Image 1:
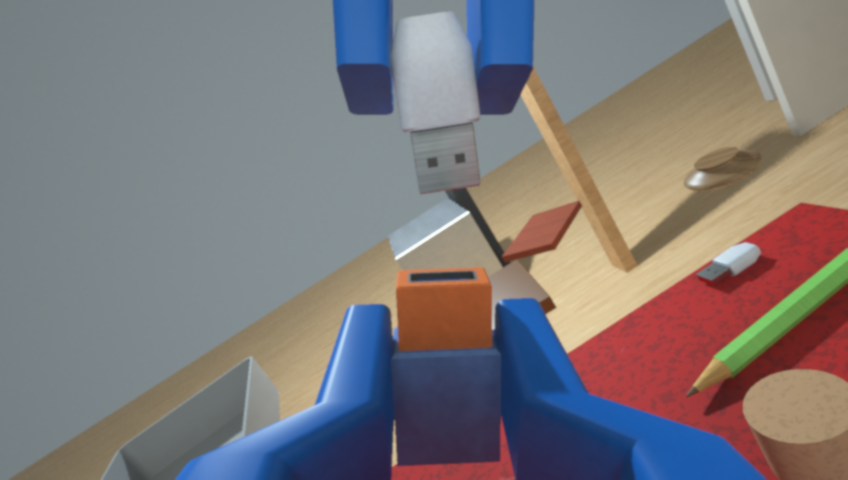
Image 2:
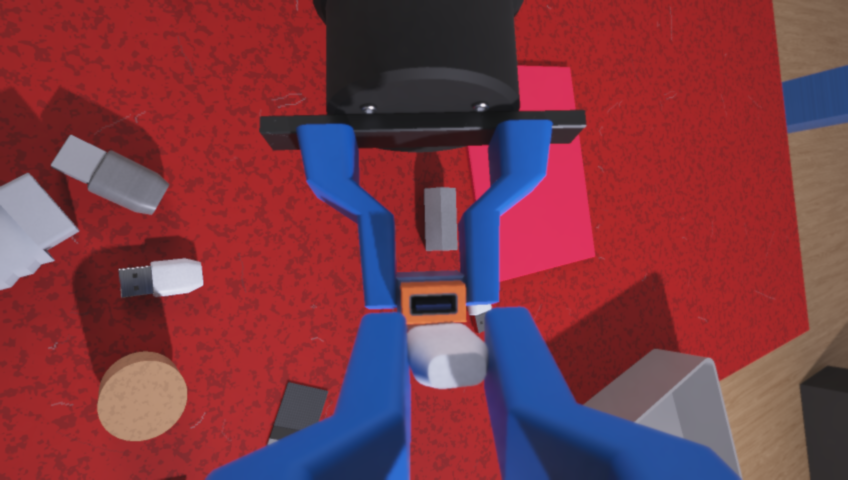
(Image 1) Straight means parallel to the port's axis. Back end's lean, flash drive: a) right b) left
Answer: b
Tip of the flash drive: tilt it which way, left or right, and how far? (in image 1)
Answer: 6.6° to the left
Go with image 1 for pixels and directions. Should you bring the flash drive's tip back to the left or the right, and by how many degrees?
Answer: The left, 6.6°
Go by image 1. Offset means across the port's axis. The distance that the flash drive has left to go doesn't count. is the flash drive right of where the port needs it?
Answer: yes
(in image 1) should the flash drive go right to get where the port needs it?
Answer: no
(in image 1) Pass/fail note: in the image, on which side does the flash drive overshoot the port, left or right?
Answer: Right
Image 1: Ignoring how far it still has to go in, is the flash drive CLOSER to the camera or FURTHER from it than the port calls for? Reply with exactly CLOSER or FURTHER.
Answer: FURTHER
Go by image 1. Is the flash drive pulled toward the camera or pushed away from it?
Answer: pushed
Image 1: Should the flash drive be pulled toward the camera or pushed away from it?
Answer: pulled
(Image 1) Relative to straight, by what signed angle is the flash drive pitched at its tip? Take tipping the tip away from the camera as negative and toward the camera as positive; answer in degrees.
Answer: +2.1°
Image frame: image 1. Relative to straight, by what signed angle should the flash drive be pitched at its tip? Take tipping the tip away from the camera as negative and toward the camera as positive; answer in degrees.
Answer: -2.1°
